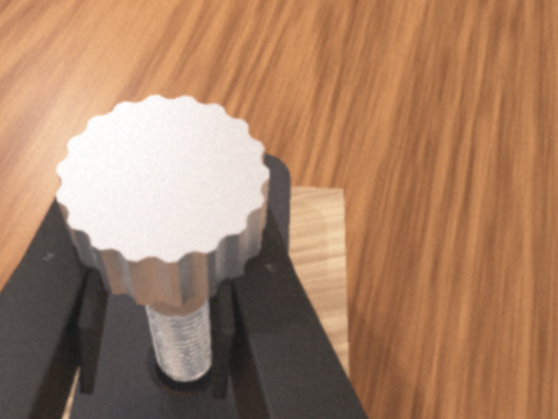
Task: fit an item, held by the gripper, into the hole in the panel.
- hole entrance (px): [184, 360]
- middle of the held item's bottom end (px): [185, 355]
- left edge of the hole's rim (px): [154, 364]
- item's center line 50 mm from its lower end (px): [168, 220]
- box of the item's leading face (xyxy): [158, 330, 212, 381]
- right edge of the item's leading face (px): [212, 351]
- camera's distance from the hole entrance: 14.6 cm
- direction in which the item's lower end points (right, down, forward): [0.03, 0.58, 0.81]
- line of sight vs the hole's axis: 23.2 deg
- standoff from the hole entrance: 2.6 mm
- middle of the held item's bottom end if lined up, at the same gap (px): [183, 355]
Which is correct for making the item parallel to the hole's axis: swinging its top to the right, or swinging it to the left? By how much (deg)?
0.0 deg
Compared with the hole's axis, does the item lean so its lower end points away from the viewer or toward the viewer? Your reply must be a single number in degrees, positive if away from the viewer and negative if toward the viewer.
+0.1
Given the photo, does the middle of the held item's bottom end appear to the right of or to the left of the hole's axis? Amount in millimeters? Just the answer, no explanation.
right, 0.4 mm
